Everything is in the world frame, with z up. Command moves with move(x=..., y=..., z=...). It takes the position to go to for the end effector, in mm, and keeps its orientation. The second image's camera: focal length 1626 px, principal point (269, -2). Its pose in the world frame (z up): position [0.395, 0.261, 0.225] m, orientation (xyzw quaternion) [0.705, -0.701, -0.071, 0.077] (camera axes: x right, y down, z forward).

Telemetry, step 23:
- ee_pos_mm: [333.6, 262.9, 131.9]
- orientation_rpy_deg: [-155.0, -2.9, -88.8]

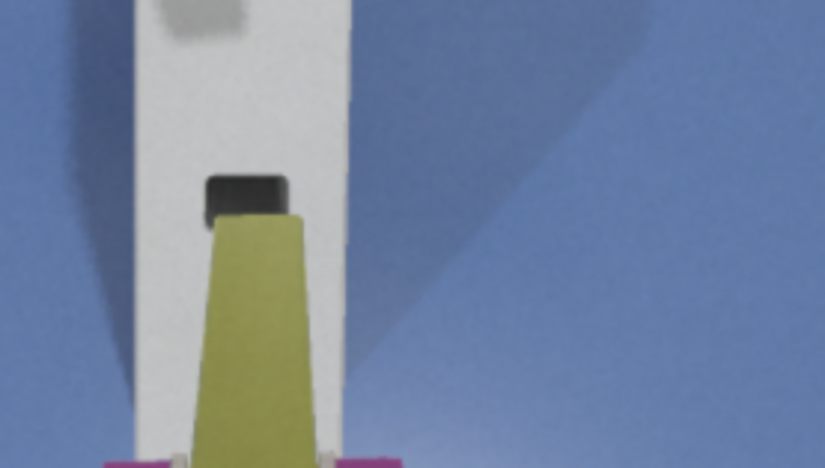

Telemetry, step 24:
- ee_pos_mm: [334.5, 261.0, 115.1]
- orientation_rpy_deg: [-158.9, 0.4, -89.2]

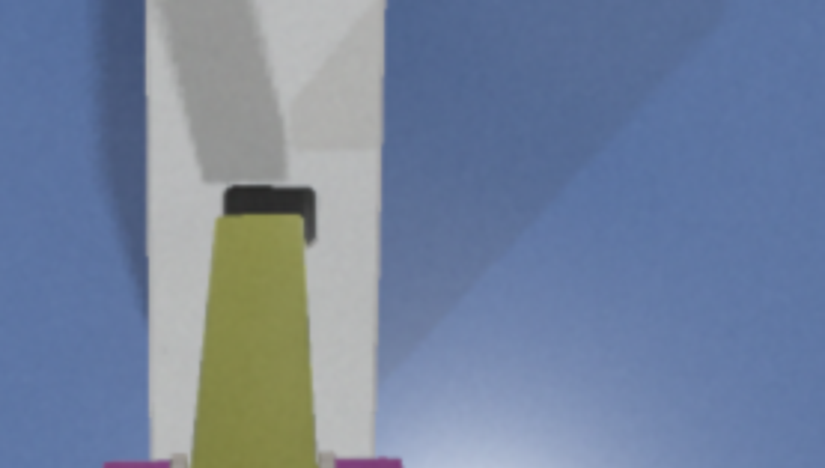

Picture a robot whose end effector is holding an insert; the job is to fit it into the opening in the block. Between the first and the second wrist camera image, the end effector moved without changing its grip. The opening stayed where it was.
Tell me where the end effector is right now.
[334.5, 261.0, 115.1]

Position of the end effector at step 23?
[333.6, 262.9, 131.9]

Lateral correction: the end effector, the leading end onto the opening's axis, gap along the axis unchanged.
move(x=334.4, y=259.8, z=115.1)
